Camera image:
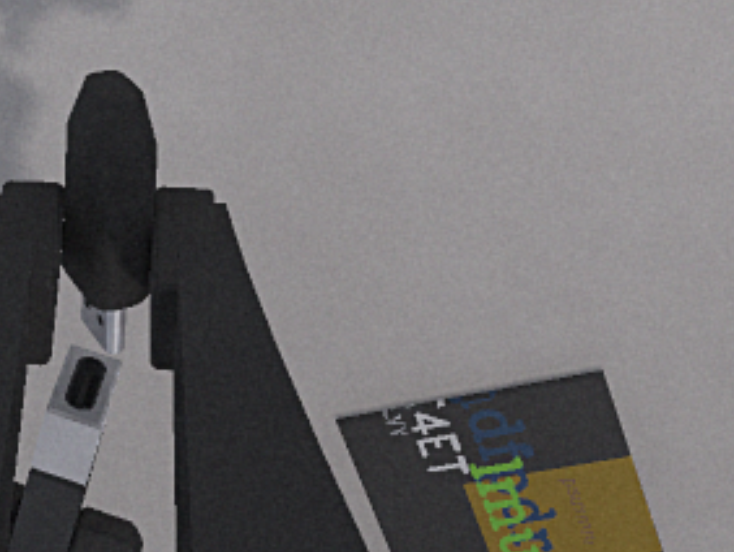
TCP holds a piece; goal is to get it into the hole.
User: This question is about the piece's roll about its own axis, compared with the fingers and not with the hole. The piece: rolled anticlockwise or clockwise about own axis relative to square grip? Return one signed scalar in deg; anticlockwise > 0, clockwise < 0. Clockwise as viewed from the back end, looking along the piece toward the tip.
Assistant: 27.6

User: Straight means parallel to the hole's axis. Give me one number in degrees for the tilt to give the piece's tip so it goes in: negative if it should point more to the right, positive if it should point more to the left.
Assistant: +10.9°

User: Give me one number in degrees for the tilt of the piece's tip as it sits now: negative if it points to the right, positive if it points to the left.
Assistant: -10.9°

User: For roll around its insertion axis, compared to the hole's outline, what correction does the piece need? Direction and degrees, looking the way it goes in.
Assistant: Clockwise 38.1°

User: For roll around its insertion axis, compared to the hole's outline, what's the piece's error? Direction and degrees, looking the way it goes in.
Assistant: Counterclockwise 38.1°

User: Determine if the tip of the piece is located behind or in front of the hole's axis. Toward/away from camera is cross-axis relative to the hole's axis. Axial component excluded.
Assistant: Behind

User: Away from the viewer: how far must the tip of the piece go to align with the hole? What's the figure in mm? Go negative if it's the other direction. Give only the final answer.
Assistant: -2.8
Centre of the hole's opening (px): (85, 383)
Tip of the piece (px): (102, 333)
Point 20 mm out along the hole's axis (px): (126, 235)
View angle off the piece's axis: 54.0°
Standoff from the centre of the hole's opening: 4.9 mm
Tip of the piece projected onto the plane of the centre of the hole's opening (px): (92, 368)
